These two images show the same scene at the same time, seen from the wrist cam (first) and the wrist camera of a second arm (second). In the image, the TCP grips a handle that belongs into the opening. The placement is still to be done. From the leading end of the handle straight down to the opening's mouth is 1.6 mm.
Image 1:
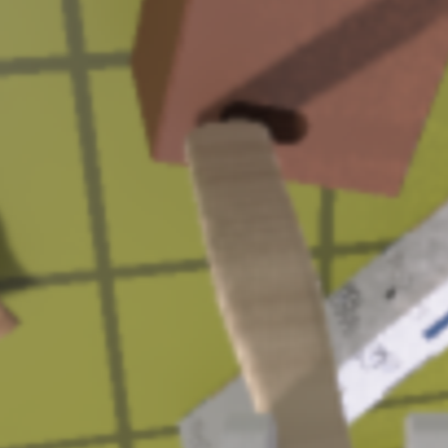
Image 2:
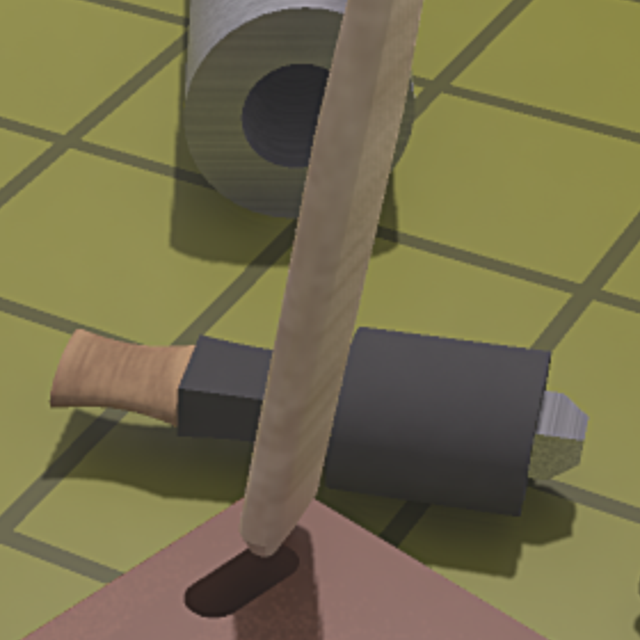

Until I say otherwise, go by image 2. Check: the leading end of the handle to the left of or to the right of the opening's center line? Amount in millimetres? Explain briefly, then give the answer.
Leading end at (272, 534), opening at (241, 579)
Gap along the axis ≈ 1.6 mm
Pushed straight in, it lands at (272, 544)
Its miss has a component of 28.5 px to the right
Scale that way ≈ 8.32 px/mm
Offset = 28.5 / 8.32 = 3.4 mm
So: 3.4 mm right
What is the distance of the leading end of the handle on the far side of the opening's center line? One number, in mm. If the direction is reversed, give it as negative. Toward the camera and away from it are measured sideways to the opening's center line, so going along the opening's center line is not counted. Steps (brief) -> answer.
Image 2: leading end at (272, 534), opening at (241, 579)
Image 1: leading end at (224, 130), opening at (264, 123)
Let g be the gap along the axis, d the offset away from image 2's camera, and s the offset to the right in image 2
s ≈ 3.4 mm
In image 2 it looks 5.6 mm out along the axis: 0.76 g + 0.65 d - 0.01 s = 5.6
In image 1 it looks -7.2 mm across the axis (right is positive): -0.99 d - 0.16 s = -7.2
Solving: g = 1.7 mm, d = 6.7 mm
So: 6.7
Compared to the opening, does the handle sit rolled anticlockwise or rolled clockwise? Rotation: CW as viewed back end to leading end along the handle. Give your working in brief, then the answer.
Across its leading end, its midline runs from (261, 529) to (284, 539)
Matched to the opening, that would run from (263, 527) to (282, 541)
So it's rolled about 18° anticlockwise
So: anticlockwise
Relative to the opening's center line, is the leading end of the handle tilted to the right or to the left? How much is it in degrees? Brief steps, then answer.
Leading end at (272, 534)
50 mm back along its center line: (349, 169)
If it were straight, that would be at (296, 162)
The difference has a component of 53.6 px to the right
At about 9.69 px/mm, that's 53.6 / 9.69 = 5.5 mm
Its back end leans asin(5.5 / 50) = 6° that way, so its leading end points to the left
So: 6° left
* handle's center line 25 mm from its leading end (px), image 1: (242, 195)
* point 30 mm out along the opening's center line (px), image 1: (297, 216)
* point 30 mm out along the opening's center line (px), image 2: (252, 371)
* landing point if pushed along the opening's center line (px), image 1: (222, 126)
